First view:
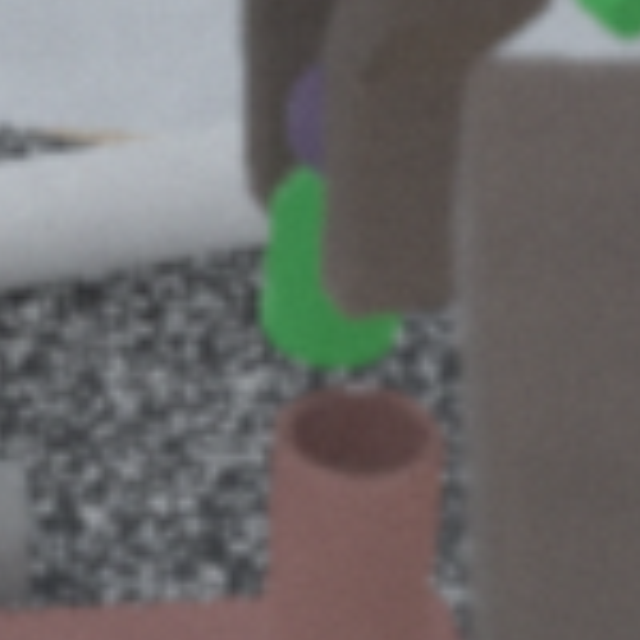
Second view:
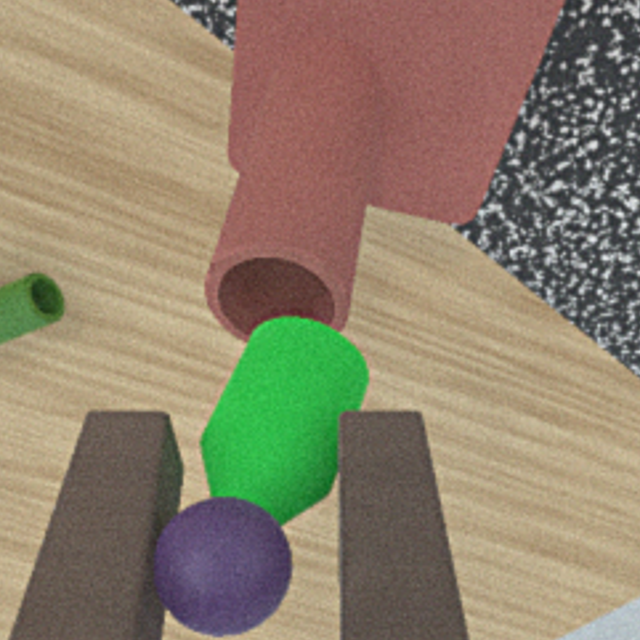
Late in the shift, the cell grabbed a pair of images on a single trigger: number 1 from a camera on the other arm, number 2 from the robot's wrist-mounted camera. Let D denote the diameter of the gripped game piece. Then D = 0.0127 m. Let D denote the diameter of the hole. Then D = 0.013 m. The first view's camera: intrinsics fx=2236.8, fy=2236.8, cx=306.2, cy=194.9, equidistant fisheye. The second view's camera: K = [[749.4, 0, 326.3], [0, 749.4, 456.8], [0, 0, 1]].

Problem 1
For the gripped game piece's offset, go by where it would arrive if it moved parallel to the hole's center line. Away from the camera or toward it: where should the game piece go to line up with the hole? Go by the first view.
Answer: Toward it
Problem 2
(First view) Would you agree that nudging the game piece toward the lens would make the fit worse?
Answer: No
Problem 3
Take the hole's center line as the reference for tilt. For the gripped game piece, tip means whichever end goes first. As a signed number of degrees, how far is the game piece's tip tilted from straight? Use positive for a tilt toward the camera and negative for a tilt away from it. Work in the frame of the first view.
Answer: -9°
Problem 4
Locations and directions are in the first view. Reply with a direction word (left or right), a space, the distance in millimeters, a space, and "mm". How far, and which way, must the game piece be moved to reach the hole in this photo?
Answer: right 3.2 mm
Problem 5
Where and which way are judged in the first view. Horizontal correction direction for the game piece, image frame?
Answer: right
